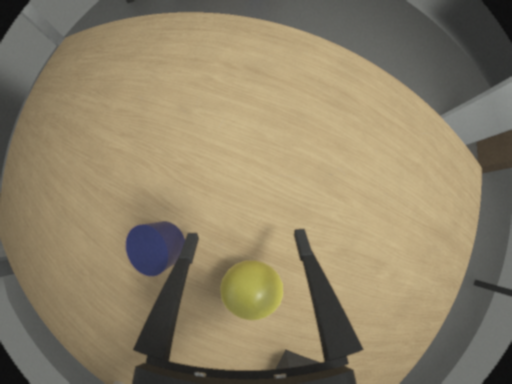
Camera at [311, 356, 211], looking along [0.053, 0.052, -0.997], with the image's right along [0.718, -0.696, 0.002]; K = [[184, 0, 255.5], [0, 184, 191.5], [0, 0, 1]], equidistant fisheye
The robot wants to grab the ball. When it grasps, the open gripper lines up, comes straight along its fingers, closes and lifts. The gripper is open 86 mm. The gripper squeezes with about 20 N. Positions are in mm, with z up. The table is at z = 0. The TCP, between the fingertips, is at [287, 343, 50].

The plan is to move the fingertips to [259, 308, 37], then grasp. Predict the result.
It's held firmly, and lifts cleanly.

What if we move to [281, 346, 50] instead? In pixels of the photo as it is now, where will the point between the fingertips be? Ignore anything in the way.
[238, 236]

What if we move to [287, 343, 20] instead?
[247, 230]
